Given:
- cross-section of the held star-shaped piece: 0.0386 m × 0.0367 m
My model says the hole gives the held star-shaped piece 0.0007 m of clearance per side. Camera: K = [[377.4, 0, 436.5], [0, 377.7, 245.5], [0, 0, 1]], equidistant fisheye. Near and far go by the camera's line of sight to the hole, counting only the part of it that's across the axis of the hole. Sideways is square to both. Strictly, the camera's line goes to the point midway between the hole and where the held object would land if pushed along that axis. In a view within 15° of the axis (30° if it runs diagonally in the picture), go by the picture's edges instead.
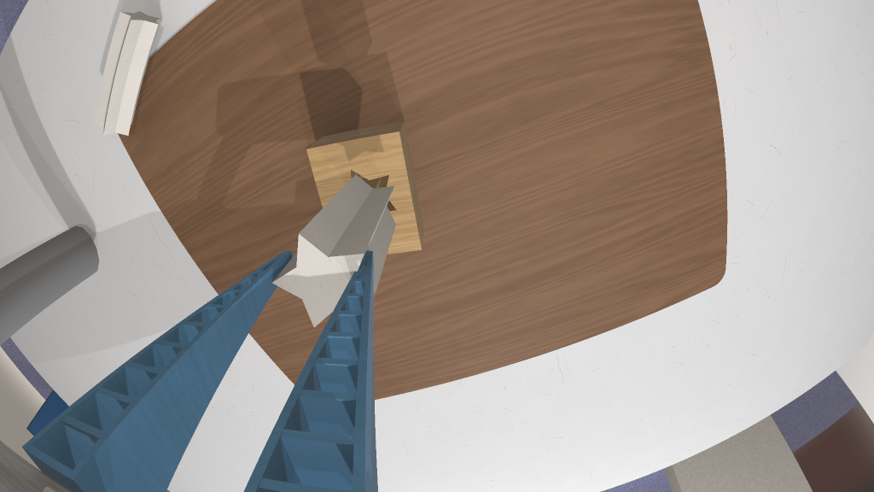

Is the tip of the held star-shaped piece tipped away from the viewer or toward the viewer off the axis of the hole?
Away
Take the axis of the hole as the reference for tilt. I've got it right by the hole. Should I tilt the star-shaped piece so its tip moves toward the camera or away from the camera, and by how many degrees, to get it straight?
Tip toward the camera, 6.6°
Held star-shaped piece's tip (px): (368, 205)
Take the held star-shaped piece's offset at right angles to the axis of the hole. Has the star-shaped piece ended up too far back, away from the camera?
No
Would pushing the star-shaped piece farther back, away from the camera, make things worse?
No
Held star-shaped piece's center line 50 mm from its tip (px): (350, 235)
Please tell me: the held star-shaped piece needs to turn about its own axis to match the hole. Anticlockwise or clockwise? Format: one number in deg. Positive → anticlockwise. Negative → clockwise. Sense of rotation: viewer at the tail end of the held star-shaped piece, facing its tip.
8.5
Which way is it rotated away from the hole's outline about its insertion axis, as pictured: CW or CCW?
CW
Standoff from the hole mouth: 26.0 mm
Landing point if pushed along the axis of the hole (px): (375, 190)
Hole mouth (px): (367, 196)
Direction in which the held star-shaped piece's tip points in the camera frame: [0.00, -0.38, 0.92]
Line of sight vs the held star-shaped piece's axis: 19.2°
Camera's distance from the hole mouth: 25.3 cm
